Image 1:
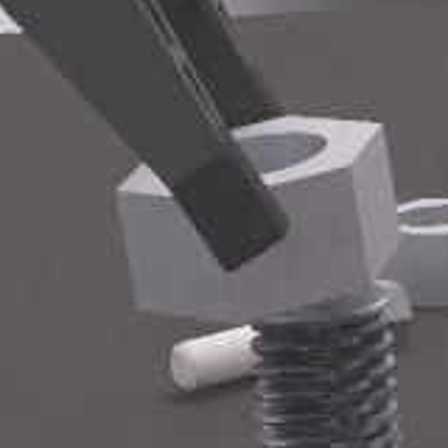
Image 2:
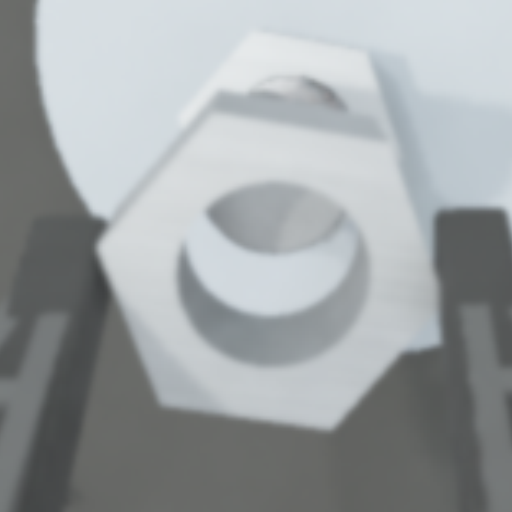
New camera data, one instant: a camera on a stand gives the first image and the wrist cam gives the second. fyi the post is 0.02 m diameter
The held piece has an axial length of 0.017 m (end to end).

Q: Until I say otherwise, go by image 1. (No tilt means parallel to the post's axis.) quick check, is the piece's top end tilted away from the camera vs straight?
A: no
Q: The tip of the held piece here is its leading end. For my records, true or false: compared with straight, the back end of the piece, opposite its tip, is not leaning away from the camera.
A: True
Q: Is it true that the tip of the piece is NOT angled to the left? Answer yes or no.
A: yes
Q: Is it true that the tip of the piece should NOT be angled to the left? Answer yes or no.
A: no
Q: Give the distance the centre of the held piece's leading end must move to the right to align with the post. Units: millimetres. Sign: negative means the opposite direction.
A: 6
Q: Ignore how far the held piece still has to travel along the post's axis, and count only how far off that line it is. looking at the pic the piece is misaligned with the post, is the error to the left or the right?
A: to the left
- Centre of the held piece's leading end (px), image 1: (272, 276)
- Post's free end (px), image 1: (319, 298)
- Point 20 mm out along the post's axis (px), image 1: (308, 153)
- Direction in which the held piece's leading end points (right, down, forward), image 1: [0.14, 0.98, 0.17]
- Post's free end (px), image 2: (274, 178)
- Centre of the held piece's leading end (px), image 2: (272, 232)
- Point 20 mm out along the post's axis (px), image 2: (263, 203)
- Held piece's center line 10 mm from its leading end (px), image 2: (273, 256)
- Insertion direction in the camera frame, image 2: [-0.03, -0.08, 1.00]
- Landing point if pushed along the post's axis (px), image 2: (273, 227)
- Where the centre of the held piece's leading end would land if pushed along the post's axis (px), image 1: (274, 301)
